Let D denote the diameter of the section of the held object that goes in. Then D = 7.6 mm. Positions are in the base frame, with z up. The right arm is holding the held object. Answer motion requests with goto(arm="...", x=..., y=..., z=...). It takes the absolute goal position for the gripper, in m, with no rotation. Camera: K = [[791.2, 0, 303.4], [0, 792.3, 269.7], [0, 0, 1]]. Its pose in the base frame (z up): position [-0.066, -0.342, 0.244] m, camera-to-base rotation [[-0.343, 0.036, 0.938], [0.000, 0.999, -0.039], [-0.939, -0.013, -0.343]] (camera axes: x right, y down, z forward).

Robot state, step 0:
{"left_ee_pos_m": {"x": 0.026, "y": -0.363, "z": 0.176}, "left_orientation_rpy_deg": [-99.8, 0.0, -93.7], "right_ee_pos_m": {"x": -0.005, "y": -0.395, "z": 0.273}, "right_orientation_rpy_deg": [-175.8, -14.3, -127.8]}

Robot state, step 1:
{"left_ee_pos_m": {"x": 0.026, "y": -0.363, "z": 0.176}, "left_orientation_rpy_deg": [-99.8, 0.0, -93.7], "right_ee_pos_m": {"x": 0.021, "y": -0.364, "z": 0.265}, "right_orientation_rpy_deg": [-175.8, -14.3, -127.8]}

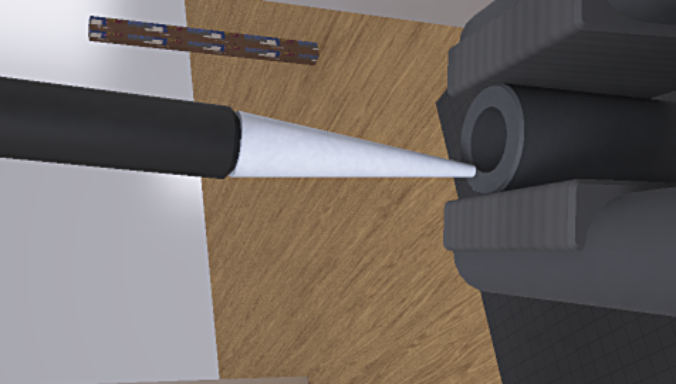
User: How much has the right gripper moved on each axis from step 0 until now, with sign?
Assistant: {"x": 0.026, "y": 0.031, "z": -0.008}
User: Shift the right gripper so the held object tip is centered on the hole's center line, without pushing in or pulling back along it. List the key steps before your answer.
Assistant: Now at {"x": 0.021, "y": -0.364, "z": 0.265}
Move by {"x": -0.003, "y": -0.003, "z": 0.000}
x: 0.021 - 0.003 = 0.018
y: -0.364 - 0.003 = -0.367
z: 0.265 + 0.000 = 0.265
Answer: goto(arm="right", x=0.018, y=-0.367, z=0.265)
